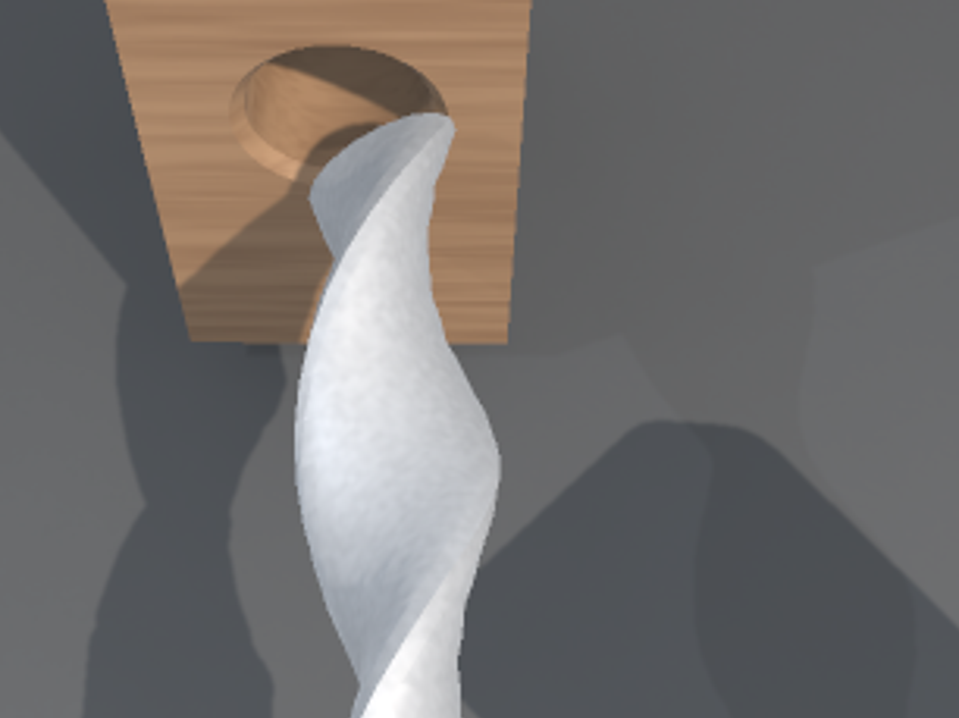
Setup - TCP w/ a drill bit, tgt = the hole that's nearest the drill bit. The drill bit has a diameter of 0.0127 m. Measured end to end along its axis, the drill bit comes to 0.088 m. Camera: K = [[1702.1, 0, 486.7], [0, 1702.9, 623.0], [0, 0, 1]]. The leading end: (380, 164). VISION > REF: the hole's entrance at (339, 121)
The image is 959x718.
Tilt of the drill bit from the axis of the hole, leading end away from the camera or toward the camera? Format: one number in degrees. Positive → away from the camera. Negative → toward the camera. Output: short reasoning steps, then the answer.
Leading end at (380, 164)
30 mm back along its center line: (401, 531)
If it were straight, that would be at (375, 559)
The difference has a component of 24.9 px toward the camera
At about 6.88 px/mm, that's 24.9 / 6.88 = 3.6 mm
Its tail end leans asin(3.6 / 30) = 7° that way, so its leading end points away from the camera
=> 7
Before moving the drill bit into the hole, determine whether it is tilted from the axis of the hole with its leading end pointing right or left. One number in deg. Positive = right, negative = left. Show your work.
Leading end at (380, 164)
30 mm back along its center line: (401, 531)
If it were straight, that would be at (375, 559)
The difference has a component of 24.8 px right
At about 16.27 px/mm, that's 24.8 / 16.27 = 1.5 mm
Its tail end leans asin(1.5 / 30) = 3° that way, so its leading end points left
=> -3
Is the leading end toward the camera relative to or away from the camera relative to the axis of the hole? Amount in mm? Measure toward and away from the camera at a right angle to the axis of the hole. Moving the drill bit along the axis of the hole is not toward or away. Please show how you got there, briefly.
Leading end at (380, 164), hole at (339, 121)
Gap along the axis ≈ 2.2 mm
Pushed straight in, it lands at (381, 138)
Its miss has a component of 16.0 px away from the camera
Scale that way ≈ 9.37 px/mm
Offset = 16.0 / 9.37 = 1.7 mm
=> away, 1.7 mm
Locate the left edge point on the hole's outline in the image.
(243, 116)
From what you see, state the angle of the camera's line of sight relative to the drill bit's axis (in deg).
46°
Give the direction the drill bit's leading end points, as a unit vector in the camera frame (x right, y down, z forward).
[-0.07, -0.87, 0.48]
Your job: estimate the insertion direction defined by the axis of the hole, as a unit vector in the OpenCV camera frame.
[-0.01, -0.92, 0.38]
